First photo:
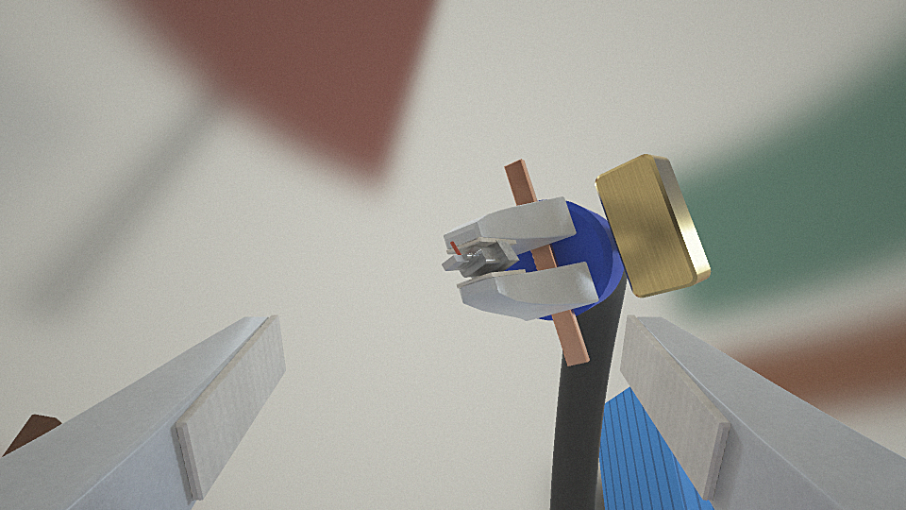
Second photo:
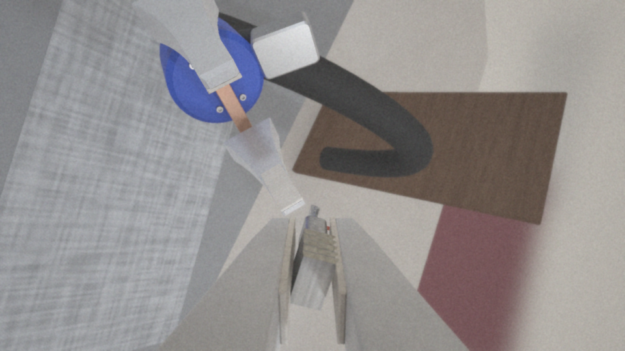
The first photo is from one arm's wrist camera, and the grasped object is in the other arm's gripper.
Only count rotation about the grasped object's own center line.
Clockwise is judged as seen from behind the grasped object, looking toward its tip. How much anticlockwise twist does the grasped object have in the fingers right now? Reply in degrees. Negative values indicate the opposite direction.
-16
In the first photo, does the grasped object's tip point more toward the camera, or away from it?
toward
